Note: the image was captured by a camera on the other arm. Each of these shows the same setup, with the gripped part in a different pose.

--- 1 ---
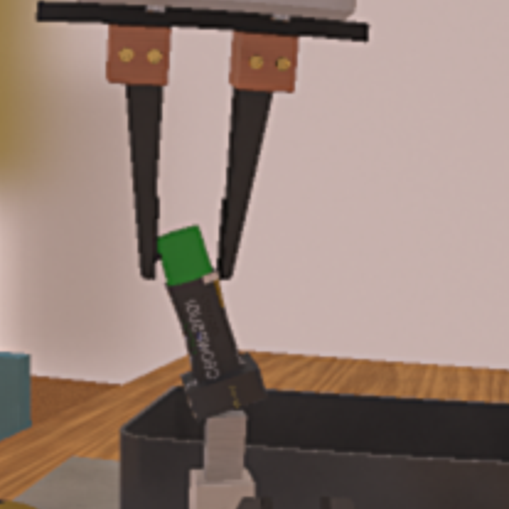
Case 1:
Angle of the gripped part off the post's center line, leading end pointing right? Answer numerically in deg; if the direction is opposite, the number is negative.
19
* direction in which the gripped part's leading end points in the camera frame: [0.27, 0.91, 0.30]

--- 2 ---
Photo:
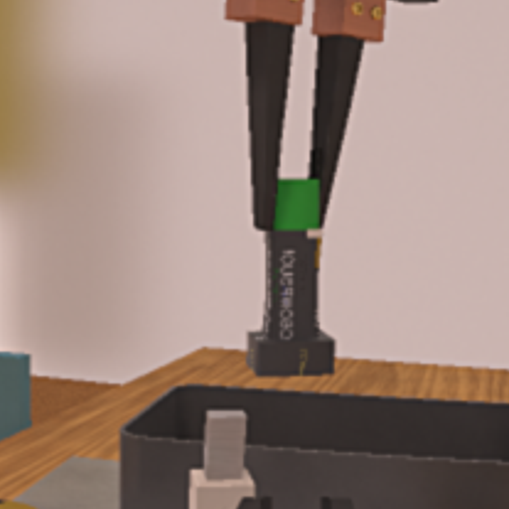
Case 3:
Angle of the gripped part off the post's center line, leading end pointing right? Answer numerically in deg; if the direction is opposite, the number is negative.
3
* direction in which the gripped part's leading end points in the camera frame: [-0.01, 0.98, 0.18]

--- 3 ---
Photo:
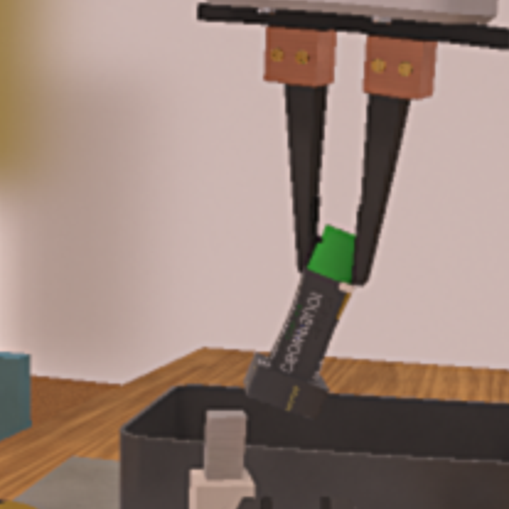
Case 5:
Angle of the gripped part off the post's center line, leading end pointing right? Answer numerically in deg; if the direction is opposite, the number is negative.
-17
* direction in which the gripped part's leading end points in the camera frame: [-0.35, 0.92, 0.18]
